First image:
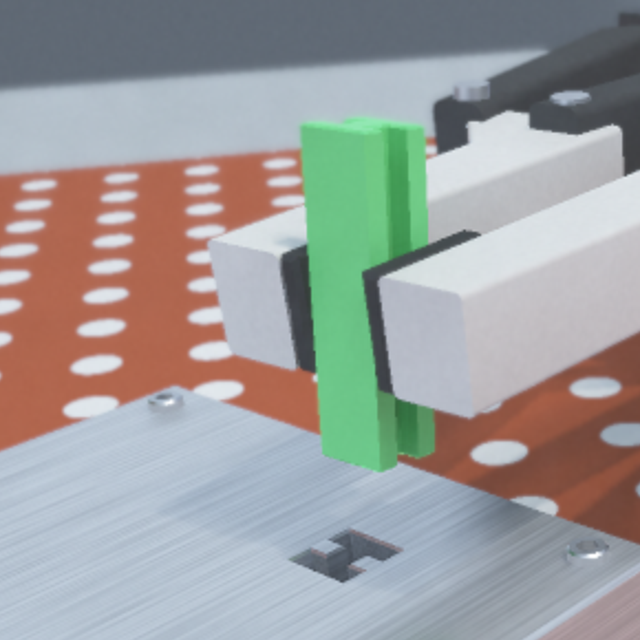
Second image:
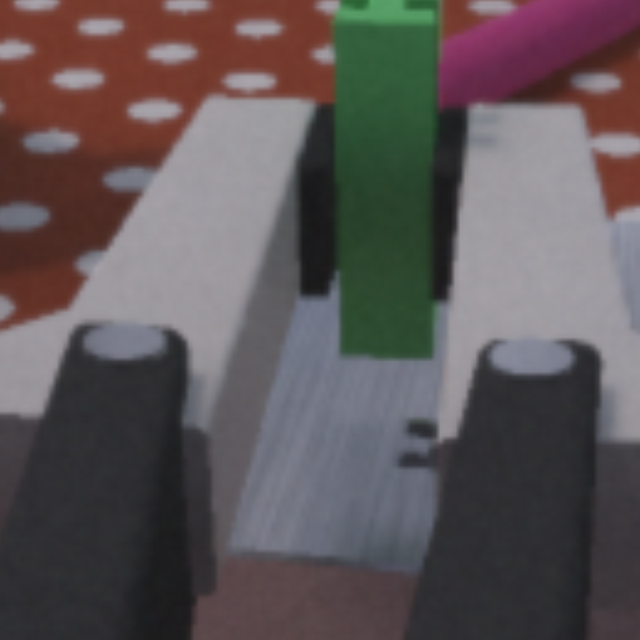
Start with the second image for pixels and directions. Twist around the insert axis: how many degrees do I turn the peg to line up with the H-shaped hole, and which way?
4°, clockwise
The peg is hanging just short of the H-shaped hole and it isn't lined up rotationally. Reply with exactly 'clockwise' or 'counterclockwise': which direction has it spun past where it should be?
counterclockwise
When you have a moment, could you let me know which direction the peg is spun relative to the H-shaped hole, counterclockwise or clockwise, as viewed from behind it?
Counterclockwise
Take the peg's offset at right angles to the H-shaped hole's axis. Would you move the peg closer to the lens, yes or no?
No
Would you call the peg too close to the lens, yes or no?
Yes
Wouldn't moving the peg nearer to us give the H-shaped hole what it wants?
No
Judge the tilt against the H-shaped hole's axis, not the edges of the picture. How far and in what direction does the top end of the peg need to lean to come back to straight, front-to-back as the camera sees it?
7° away from the camera
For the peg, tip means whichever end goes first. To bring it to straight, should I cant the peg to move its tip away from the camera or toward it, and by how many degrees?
Tip toward the camera, 7°
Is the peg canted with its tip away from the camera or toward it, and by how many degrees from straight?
Tip away from the camera, 7°
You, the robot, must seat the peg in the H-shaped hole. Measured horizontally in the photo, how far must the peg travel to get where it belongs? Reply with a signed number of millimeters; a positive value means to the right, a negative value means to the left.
+5 mm
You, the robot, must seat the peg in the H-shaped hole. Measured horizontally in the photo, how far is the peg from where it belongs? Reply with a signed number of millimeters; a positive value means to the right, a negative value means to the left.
-5 mm
